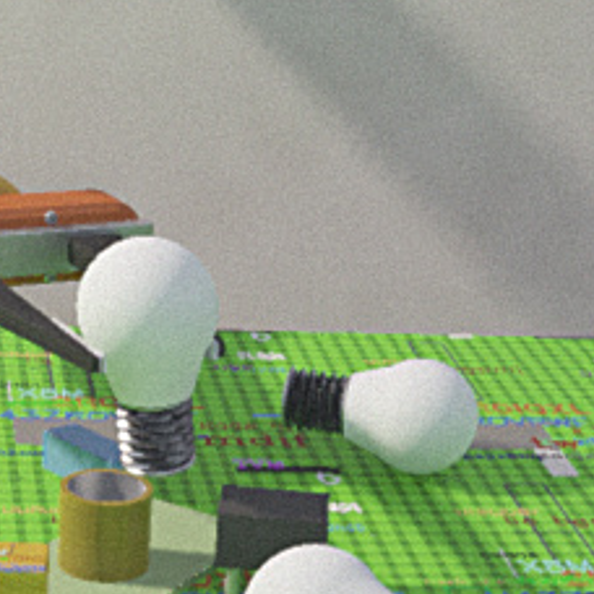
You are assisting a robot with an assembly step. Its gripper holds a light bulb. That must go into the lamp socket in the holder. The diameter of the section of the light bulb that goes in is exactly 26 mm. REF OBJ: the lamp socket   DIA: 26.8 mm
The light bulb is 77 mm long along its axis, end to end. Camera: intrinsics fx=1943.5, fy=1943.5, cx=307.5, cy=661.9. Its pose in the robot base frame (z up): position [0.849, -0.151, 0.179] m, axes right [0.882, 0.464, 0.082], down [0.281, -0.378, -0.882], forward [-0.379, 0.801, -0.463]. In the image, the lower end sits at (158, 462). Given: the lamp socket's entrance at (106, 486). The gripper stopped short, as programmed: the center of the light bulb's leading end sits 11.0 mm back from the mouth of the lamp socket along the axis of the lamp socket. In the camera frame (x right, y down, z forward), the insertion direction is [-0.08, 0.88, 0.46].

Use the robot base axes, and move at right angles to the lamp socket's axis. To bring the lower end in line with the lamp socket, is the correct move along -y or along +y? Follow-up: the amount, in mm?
6.2 mm -y
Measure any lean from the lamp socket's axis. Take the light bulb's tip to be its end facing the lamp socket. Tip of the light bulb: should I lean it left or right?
Left.
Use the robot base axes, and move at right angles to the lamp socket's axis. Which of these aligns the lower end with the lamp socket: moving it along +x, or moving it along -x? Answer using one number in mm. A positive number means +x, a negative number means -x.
-16.5
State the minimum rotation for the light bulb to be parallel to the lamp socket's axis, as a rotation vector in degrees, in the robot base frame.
[-6, 4, 0]
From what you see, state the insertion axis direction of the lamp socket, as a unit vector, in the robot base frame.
[0.00, 0.00, -1.00]
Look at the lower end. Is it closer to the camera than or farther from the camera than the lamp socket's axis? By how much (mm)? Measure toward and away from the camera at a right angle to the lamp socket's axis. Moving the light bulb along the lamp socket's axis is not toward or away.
Can't tell exactly from this view: somewhere between 12.0 mm closer and 2.0 mm closer. A closer look or another angle would help.
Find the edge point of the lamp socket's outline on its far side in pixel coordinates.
(107, 471)
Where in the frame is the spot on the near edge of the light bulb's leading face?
(158, 477)
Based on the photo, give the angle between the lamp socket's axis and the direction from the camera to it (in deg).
67
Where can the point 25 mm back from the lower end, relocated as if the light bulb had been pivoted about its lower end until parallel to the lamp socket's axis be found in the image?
(162, 392)
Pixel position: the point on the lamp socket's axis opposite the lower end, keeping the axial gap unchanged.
(107, 456)
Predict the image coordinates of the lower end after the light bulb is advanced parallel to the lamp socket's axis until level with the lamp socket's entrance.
(157, 492)
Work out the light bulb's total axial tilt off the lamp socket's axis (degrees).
7
